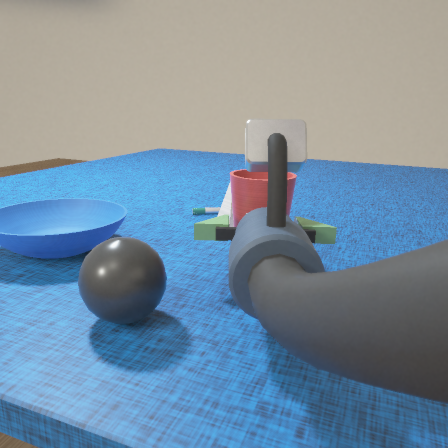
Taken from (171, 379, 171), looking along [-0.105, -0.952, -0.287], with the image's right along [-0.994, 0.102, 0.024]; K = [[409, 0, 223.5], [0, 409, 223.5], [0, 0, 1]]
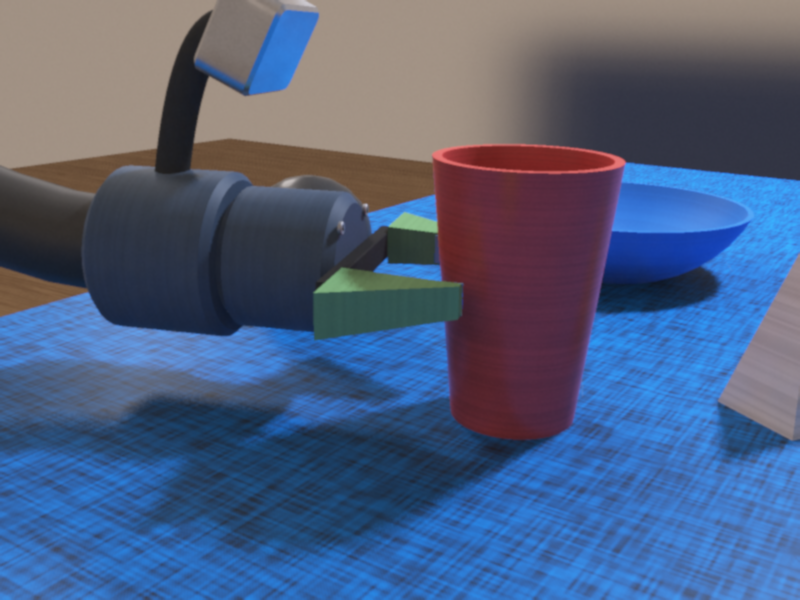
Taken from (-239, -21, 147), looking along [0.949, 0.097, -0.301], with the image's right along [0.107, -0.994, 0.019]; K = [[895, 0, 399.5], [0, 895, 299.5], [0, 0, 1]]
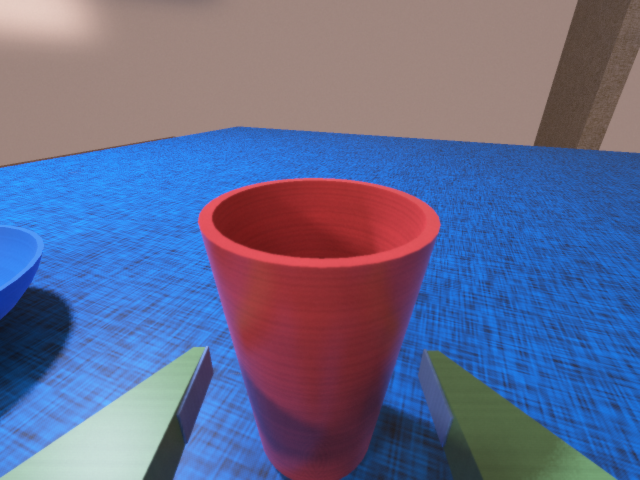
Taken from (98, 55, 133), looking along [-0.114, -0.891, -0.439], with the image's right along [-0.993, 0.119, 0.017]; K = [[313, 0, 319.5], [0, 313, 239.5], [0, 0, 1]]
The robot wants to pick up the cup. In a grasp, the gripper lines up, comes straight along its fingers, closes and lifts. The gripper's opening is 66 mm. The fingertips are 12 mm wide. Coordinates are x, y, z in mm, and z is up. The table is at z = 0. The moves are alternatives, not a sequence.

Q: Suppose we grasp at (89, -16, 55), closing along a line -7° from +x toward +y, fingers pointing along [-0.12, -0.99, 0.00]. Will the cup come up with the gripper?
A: No

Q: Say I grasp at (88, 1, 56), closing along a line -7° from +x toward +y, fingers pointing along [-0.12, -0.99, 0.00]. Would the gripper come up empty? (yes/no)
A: yes
